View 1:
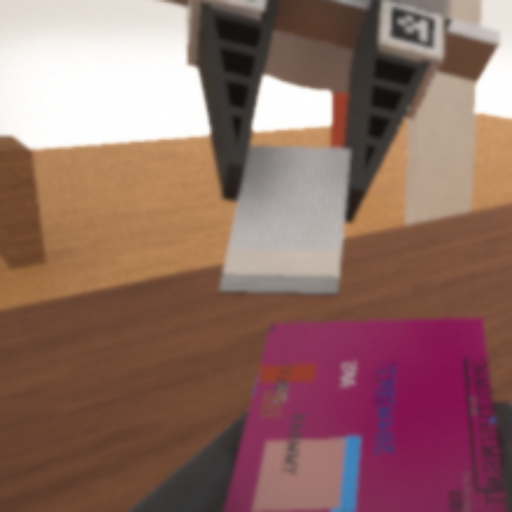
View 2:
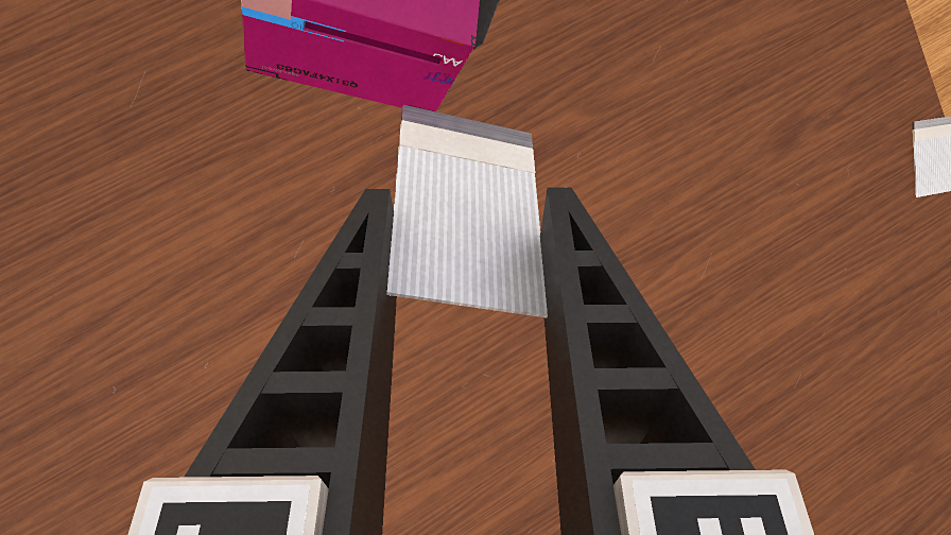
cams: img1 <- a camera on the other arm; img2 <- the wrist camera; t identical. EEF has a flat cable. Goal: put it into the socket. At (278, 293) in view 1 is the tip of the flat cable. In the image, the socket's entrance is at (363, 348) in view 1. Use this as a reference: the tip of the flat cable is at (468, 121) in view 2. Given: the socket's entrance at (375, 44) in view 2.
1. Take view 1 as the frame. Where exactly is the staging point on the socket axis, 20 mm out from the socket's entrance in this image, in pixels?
(368, 282)
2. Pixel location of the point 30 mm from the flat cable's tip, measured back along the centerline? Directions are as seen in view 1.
(295, 177)
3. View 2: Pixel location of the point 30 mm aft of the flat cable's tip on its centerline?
(469, 255)
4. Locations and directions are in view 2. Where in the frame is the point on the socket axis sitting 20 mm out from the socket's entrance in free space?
(361, 144)
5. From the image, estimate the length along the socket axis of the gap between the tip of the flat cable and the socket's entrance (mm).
12.8 mm
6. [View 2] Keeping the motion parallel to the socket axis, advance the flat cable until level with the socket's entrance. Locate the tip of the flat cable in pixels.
(474, 59)
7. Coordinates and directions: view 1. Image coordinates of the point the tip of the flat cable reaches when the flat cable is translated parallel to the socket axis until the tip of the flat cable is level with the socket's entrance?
(267, 337)
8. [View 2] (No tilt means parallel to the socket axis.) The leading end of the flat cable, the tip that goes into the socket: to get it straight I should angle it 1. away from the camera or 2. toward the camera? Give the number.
2
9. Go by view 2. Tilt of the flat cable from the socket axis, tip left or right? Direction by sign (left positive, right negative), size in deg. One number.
2.0
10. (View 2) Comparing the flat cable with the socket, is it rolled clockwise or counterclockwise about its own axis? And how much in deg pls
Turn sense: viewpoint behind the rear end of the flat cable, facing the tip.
Counterclockwise, 3.2 degrees
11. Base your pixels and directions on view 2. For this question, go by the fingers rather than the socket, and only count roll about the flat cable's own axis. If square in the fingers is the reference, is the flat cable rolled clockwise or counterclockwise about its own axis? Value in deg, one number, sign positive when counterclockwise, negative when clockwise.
-16.5
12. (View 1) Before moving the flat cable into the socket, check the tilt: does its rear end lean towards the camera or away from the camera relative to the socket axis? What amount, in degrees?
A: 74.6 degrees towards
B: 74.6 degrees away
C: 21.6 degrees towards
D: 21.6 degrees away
C
